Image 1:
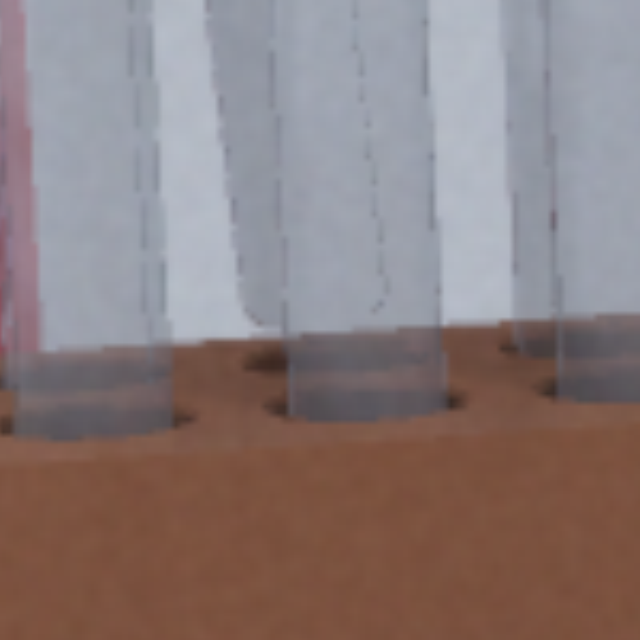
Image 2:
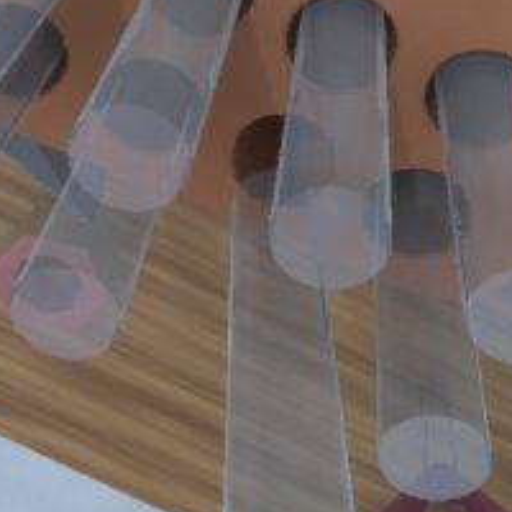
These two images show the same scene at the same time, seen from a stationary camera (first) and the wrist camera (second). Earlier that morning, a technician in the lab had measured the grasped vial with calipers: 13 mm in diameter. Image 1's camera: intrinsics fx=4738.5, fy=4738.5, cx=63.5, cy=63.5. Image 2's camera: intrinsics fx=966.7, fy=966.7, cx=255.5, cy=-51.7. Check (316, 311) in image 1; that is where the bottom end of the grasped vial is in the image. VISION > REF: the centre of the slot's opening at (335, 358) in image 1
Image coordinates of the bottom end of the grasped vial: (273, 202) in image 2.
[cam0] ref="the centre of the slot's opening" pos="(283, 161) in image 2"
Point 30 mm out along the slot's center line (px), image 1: (317, 17)
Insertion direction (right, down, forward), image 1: [0.06, 0.99, 0.10]
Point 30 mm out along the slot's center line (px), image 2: (264, 292)
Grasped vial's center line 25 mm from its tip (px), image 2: (278, 304)
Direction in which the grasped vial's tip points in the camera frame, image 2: [-0.01, -0.28, 0.96]
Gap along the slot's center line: 3.3 mm
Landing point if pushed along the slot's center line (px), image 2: (275, 190)
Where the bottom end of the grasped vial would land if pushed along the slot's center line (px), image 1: (318, 348)
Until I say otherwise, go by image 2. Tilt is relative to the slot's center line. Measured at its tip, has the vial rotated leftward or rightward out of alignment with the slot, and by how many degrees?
Leftward, 6°
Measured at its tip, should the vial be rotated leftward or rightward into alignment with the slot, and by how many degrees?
Rightward, 6°
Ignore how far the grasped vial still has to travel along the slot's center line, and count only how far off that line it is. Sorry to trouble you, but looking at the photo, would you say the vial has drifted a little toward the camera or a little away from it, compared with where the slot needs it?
away
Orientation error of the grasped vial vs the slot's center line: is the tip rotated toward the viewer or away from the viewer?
Away
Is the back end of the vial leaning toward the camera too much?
Yes
